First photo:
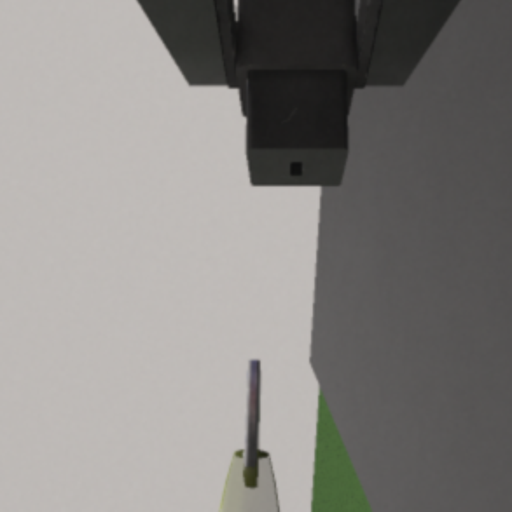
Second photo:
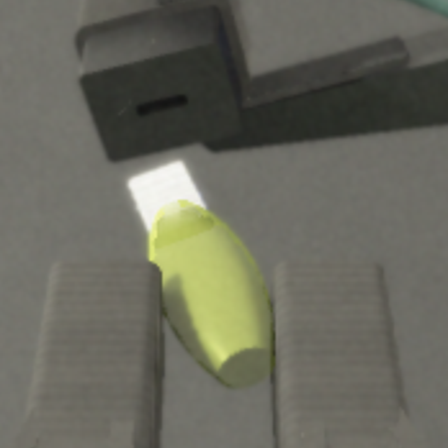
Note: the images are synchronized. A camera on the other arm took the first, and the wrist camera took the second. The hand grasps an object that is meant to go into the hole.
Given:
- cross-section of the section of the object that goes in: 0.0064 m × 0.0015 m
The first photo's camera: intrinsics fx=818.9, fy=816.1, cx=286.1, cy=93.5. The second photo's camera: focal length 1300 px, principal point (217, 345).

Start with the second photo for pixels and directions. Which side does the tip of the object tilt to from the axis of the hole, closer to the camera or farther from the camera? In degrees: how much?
Farther, 6°

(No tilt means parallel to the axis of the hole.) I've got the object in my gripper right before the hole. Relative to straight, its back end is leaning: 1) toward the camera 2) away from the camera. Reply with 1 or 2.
1

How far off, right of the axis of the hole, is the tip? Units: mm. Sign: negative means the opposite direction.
0.0

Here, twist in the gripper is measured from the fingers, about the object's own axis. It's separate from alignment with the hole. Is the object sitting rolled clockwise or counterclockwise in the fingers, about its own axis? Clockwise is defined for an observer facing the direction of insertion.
Counterclockwise

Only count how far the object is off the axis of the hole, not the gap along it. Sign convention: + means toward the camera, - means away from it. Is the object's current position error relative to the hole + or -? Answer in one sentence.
The error is +.

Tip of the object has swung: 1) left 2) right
1
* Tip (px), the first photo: (254, 367)
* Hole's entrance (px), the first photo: (296, 169)
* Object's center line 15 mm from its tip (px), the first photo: (249, 501)
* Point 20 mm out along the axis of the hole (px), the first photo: (297, 319)
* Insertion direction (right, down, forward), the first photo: [0.00, -0.93, 0.37]
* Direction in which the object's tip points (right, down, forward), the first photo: [0.01, -0.81, 0.59]
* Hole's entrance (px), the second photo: (161, 105)
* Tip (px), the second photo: (156, 175)
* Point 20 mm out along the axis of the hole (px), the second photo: (155, 190)
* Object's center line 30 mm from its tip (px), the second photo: (225, 323)
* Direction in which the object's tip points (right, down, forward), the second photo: [-0.24, -0.55, 0.80]
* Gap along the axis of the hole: 25.9 mm
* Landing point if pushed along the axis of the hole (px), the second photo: (164, 65)
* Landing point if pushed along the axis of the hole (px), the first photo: (257, 165)
